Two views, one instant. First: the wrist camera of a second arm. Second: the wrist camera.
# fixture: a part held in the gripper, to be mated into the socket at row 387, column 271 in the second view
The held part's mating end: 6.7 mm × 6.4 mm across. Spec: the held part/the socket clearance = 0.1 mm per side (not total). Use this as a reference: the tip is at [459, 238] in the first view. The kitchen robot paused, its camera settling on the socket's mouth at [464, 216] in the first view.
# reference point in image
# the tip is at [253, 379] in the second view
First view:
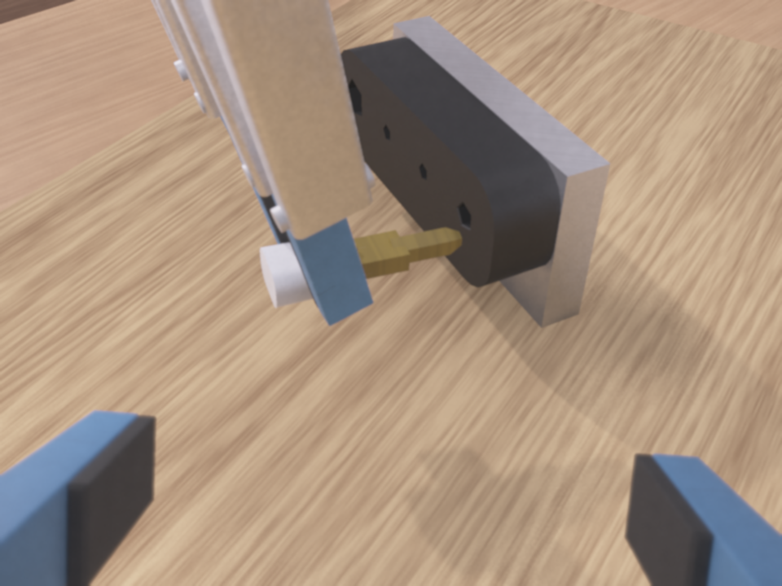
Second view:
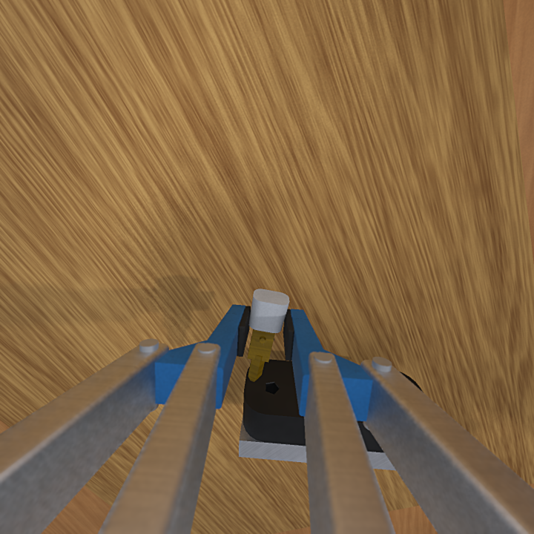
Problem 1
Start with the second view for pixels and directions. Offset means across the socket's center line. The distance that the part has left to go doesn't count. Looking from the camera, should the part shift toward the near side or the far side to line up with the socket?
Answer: Far side
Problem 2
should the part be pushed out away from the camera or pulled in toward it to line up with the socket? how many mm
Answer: pushed out away from the camera, 2.1 mm
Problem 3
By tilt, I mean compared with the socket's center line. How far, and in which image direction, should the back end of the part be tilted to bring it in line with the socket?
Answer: 6.9° to the left
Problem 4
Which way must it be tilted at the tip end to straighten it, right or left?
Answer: right
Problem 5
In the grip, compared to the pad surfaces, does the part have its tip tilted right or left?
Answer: left
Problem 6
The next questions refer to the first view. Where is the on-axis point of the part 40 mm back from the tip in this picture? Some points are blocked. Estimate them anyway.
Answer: [301, 270]
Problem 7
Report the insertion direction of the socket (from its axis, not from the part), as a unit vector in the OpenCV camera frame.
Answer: [0.89, -0.30, 0.34]
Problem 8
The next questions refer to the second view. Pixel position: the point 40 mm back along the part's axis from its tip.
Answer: [268, 312]
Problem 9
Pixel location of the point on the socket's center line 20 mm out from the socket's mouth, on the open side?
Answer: [274, 357]
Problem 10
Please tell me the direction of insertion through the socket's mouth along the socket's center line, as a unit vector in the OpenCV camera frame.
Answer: [-0.06, 0.92, 0.39]
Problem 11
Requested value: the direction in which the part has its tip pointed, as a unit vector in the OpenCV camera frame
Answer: [-0.18, 0.90, 0.41]
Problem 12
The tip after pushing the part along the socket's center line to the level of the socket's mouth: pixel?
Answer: [252, 389]
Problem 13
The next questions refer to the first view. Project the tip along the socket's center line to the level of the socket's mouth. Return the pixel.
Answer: [484, 230]
